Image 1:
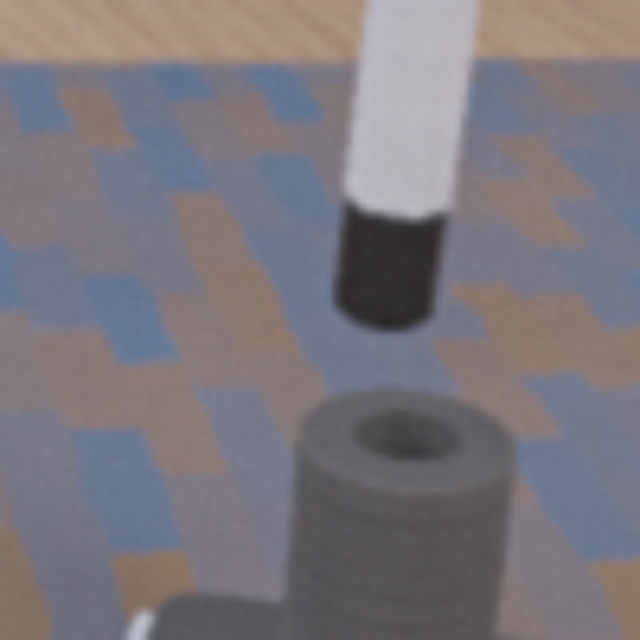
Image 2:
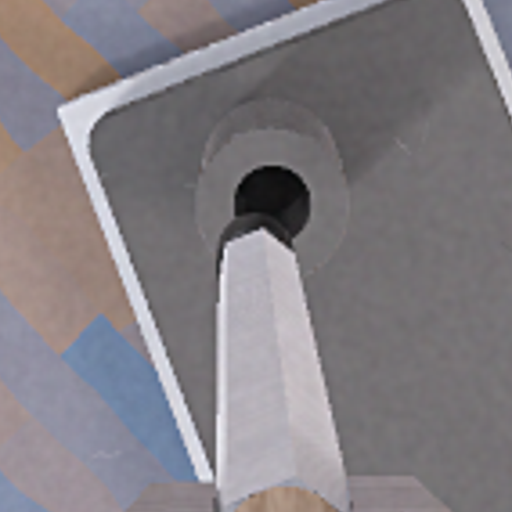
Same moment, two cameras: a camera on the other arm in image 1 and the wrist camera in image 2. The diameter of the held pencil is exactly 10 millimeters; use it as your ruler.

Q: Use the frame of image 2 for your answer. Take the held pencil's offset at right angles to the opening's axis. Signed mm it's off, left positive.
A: 2.4 mm

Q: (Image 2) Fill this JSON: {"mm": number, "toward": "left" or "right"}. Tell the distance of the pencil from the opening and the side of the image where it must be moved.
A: {"mm": 2.4, "toward": "right"}

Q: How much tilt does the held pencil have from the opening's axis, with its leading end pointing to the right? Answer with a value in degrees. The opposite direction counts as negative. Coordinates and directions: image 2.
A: -1

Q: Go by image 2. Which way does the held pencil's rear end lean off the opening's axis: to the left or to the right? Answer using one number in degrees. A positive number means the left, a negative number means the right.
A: -1

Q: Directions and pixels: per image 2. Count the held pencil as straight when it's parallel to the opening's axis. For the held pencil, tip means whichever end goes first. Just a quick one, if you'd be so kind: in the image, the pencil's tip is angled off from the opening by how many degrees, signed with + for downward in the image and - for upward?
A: +2°

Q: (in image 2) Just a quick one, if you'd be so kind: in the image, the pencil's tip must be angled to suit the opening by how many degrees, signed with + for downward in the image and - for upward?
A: -2°

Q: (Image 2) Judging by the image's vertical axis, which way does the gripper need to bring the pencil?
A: Up

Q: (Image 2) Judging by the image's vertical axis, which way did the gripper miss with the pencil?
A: Down
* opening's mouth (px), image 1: (407, 435)
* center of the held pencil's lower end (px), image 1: (381, 315)
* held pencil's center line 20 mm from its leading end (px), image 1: (407, 118)
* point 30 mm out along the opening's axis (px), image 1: (436, 149)
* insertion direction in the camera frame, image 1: [-0.08, 0.95, 0.31]
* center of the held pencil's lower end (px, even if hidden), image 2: (255, 250)
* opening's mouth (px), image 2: (272, 204)
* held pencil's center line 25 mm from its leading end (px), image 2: (259, 292)
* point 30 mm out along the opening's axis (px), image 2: (274, 253)
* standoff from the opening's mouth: 13.4 mm
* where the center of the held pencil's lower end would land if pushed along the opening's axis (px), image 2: (255, 229)
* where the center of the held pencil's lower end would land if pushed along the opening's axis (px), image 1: (369, 441)
